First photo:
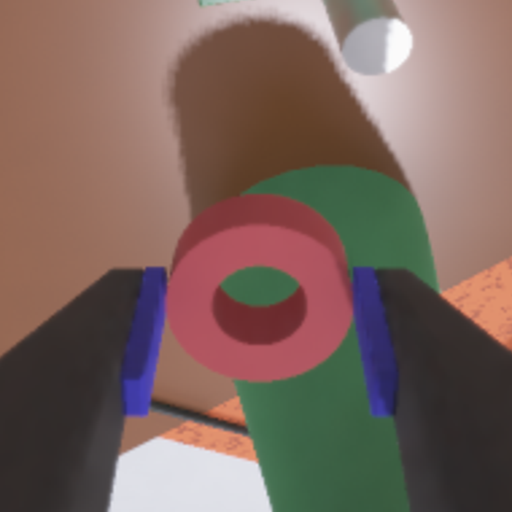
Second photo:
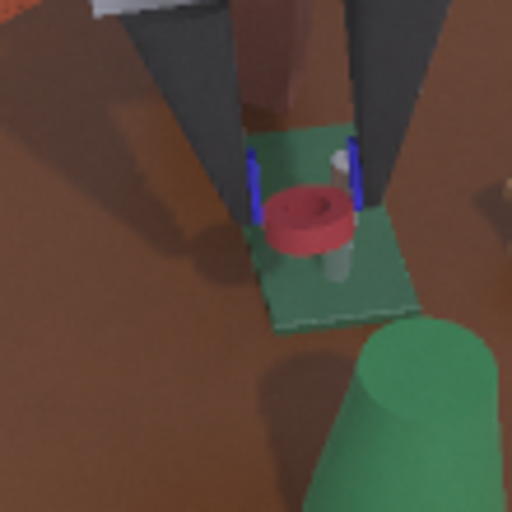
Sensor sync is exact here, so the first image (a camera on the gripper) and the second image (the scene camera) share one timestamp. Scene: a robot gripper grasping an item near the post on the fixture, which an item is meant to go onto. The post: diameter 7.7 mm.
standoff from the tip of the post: 5 mm
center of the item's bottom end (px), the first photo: (259, 269)
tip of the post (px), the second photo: (347, 160)

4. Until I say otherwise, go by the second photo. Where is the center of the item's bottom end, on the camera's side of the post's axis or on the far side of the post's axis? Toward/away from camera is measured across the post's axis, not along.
camera's side

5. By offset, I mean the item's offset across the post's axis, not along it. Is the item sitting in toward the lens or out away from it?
in
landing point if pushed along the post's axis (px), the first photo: (255, 238)
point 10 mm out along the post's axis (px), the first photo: (402, 106)
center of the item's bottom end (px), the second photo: (310, 233)

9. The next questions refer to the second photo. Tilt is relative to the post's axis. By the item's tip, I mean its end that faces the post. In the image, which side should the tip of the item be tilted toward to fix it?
Left

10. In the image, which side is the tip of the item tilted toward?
Right
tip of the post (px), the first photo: (376, 47)
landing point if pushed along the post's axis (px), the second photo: (308, 247)

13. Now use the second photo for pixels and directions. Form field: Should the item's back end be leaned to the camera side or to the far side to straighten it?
The back end should be leaned 15° to the camera side.

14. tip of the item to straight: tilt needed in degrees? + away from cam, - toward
+15°

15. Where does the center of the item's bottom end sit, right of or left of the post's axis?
left

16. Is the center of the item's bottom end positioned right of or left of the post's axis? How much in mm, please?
7 mm left
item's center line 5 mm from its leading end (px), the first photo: (259, 294)
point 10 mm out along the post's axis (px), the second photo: (350, 130)
